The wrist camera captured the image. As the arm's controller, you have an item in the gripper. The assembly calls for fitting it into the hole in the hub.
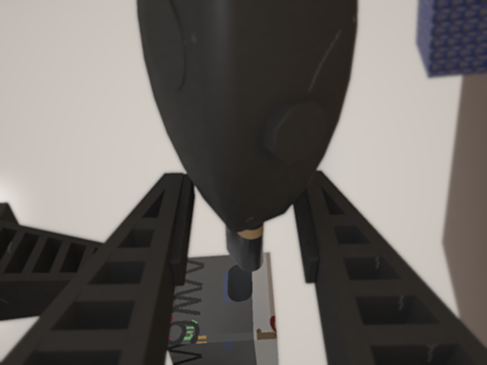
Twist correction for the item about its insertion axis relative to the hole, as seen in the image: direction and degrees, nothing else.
clockwise 30.3°
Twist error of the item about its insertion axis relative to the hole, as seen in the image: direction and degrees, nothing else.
counterclockwise 30.3°
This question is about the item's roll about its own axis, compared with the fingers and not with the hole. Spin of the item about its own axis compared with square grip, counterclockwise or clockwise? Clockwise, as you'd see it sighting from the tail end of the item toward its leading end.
Counterclockwise
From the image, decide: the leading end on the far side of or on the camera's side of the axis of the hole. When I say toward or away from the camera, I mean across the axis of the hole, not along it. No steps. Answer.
Camera's side
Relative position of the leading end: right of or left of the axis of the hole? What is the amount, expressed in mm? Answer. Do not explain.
Right, 1.9 mm
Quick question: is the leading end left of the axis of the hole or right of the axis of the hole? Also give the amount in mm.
Right, 1.9 mm
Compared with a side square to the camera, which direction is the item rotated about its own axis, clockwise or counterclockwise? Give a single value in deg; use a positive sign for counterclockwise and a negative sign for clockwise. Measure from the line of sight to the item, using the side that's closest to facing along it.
30.4
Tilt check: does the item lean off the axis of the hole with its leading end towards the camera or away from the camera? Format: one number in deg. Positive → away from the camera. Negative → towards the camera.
-0.7
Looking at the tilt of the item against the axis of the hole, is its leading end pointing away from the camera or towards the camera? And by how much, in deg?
Towards, 0.7 deg
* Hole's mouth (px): (240, 282)
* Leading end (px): (244, 255)
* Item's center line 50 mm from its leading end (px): (241, 50)
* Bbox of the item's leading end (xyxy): [226, 240, 262, 272]
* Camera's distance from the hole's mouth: 11.3 cm
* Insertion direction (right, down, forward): [0.08, 0.80, 0.60]
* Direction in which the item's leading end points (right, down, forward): [0.01, 0.81, 0.58]
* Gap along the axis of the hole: 10.7 mm
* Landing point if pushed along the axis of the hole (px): (247, 284)
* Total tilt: 4.2 deg
